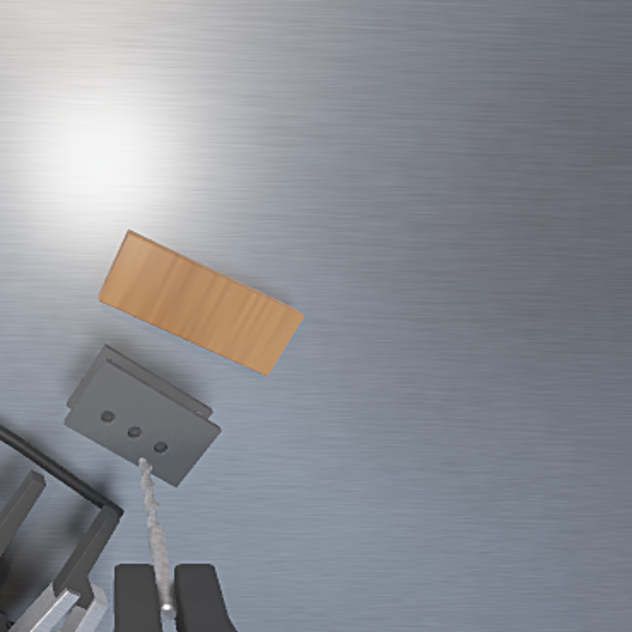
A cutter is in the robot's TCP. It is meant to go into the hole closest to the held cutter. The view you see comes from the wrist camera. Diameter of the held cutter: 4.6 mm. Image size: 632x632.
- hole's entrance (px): [134, 433]
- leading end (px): [145, 462]
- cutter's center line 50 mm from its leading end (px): [159, 558]
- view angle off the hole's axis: 26°
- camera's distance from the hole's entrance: 21.5 cm
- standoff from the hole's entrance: 26.2 mm
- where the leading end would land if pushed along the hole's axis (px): [140, 428]
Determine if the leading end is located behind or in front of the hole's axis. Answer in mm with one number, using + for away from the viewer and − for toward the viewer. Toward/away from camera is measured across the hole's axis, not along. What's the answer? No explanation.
-1.6
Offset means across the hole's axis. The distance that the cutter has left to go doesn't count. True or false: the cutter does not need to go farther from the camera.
False
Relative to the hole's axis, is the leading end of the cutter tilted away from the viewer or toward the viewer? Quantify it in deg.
0°
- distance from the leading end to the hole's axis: 2.8 mm
